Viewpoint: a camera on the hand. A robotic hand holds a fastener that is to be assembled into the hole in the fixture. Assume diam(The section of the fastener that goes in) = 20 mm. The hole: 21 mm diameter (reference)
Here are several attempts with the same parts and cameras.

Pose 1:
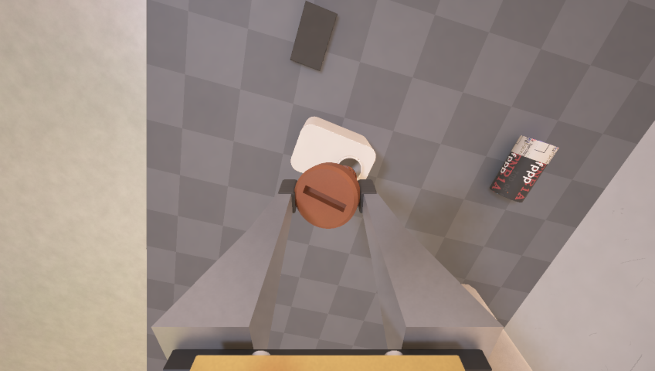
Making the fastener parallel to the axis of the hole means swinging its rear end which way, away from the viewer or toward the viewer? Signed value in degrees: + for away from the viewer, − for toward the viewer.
+12

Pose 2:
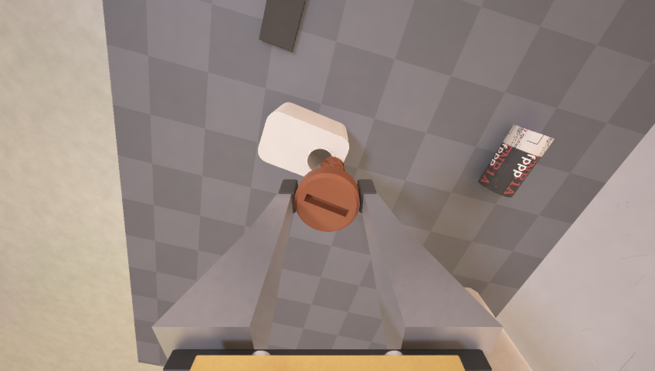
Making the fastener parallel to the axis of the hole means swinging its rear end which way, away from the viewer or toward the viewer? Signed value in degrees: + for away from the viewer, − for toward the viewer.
+2

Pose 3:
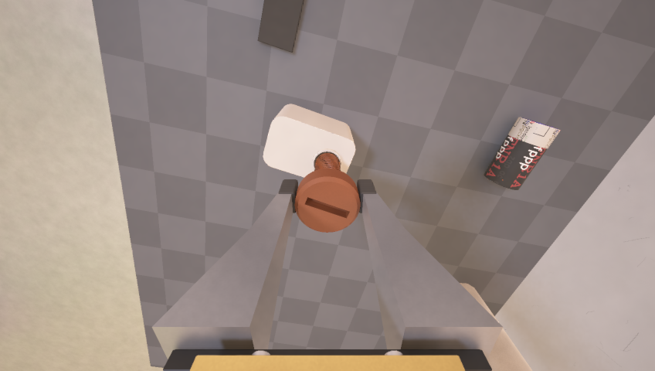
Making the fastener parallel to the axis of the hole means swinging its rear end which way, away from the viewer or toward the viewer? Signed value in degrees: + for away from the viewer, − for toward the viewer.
0

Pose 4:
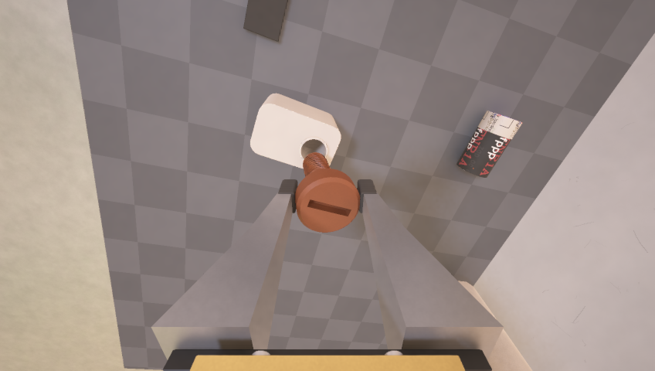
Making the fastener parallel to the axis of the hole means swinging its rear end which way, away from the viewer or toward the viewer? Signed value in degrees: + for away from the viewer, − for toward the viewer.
-1

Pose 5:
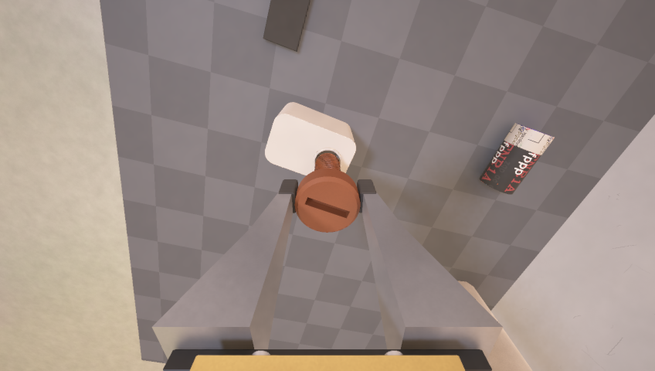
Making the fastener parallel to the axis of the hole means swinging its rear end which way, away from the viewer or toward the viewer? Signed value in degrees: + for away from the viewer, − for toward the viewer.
0

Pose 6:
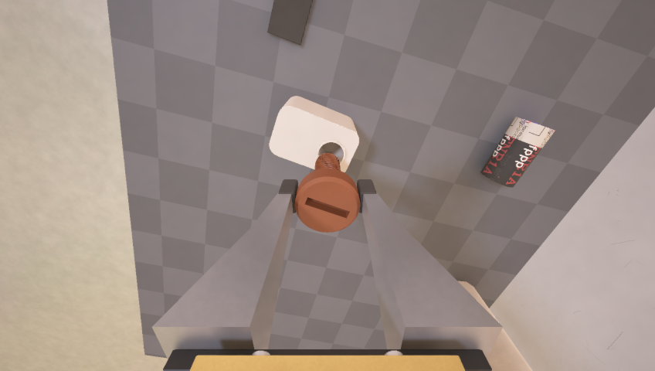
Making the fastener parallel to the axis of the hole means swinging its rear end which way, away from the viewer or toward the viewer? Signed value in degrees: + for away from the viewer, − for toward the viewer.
0

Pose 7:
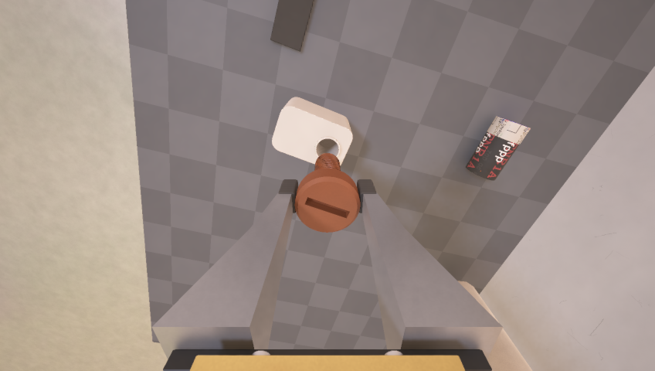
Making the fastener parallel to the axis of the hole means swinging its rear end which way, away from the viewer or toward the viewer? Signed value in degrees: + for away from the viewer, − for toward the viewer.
0

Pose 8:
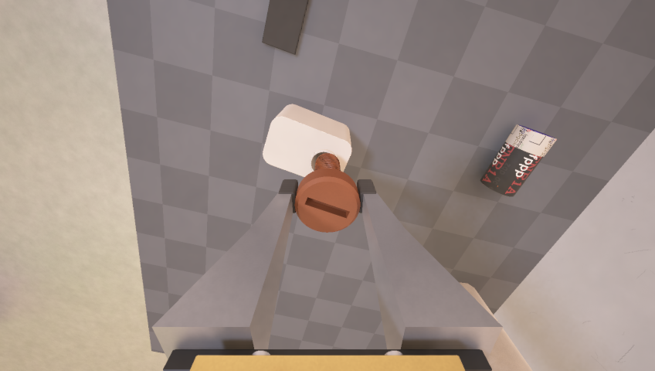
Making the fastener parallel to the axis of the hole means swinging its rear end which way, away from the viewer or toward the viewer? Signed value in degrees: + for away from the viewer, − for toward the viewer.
+1
